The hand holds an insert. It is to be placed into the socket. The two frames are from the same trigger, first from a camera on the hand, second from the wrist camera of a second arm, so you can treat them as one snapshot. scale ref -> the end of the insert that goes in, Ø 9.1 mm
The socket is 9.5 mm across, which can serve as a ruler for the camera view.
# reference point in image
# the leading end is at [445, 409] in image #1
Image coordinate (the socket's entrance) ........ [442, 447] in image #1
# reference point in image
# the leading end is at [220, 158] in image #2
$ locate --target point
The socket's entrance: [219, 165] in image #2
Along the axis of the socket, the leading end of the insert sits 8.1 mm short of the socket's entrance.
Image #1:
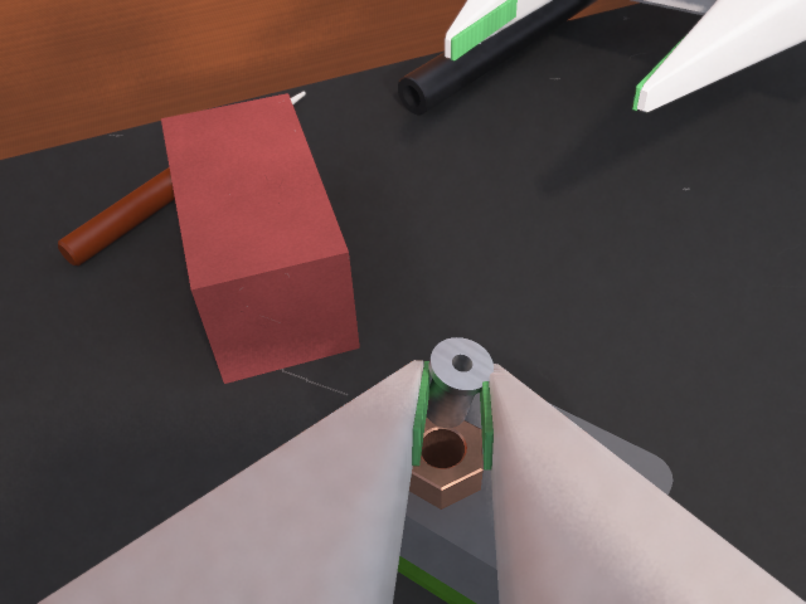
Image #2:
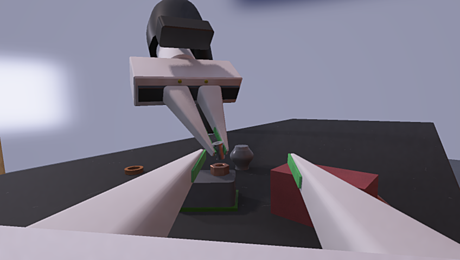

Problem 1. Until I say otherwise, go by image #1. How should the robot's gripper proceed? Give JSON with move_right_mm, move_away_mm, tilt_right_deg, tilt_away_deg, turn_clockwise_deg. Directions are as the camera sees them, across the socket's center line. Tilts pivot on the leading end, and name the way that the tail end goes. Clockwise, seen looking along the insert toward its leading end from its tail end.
{"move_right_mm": -0.4, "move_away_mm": -4.3, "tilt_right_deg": -11, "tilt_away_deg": 0, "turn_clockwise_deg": 0}
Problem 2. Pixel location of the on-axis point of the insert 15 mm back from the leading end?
[460, 367]
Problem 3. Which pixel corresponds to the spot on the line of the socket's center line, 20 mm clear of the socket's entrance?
[443, 393]
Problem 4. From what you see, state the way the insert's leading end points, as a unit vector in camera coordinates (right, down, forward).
[-0.16, 0.65, 0.75]
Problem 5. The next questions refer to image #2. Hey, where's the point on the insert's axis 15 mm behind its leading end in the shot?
[217, 144]
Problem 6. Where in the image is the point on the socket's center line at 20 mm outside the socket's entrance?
[219, 146]
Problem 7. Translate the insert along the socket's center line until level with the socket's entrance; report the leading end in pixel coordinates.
[221, 166]
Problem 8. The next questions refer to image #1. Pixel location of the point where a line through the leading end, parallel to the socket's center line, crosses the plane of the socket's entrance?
[444, 429]
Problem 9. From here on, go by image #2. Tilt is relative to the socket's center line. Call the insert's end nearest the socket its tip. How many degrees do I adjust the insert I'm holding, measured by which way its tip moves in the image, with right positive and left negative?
-10°
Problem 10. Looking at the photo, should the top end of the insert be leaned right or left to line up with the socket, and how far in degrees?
Right, 10°
